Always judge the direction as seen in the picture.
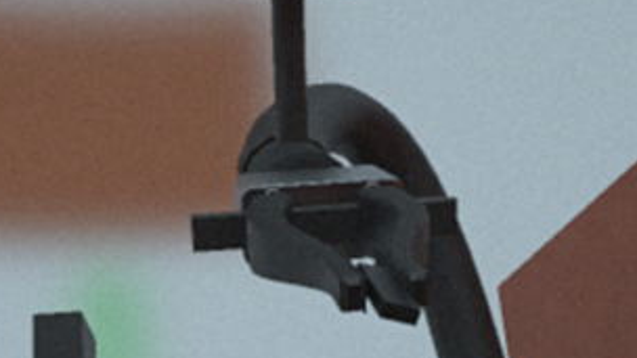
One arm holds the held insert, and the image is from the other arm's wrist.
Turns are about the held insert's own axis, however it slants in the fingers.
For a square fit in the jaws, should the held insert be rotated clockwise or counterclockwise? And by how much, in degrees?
Counterclockwise, 18°

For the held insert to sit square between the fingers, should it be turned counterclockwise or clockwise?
Counterclockwise
